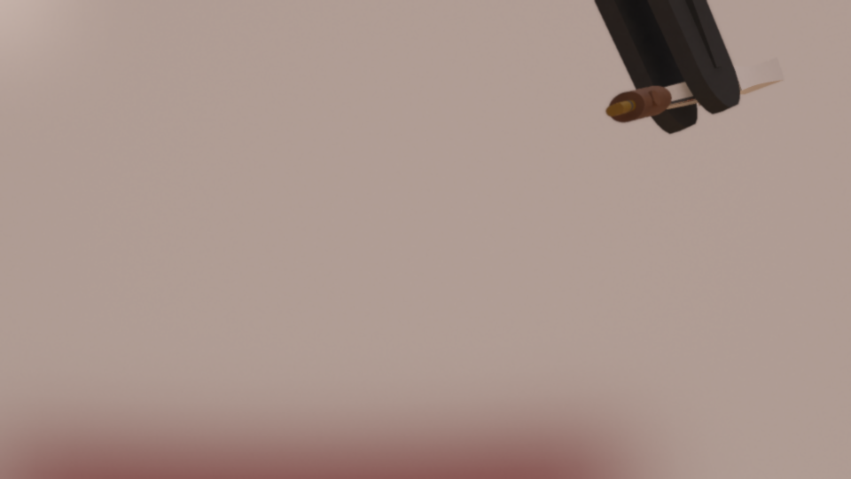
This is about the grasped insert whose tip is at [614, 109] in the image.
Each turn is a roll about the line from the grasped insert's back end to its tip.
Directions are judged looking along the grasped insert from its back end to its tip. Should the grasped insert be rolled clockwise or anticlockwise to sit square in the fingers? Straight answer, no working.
Clockwise
